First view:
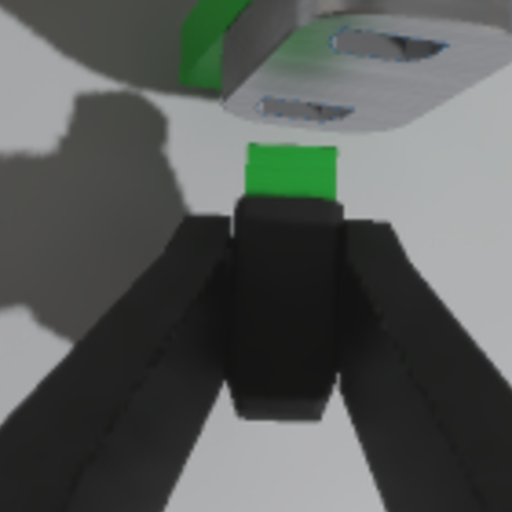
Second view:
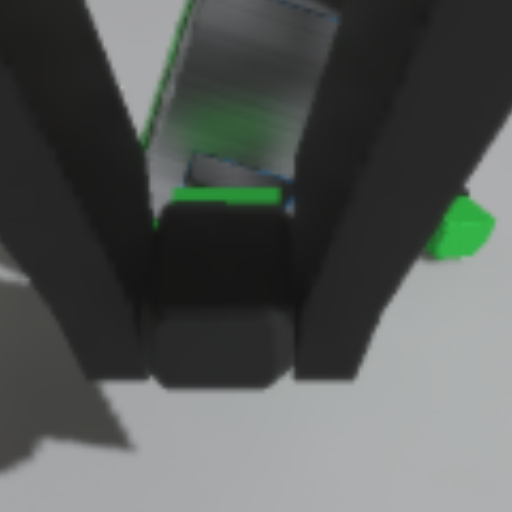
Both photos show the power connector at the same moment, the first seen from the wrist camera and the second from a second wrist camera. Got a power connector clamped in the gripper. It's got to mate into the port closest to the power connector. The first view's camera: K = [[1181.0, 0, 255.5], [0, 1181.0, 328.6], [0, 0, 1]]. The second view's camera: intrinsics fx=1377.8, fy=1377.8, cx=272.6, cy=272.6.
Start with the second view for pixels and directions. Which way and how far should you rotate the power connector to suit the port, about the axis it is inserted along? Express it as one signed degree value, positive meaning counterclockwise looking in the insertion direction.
-18°

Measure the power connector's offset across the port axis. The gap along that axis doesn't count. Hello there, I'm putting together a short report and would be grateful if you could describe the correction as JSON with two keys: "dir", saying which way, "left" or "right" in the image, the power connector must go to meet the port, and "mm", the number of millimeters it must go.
{"dir": "right", "mm": 1}

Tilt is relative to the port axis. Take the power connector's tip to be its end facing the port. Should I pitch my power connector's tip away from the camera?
No.

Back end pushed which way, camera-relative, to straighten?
Away from the camera.
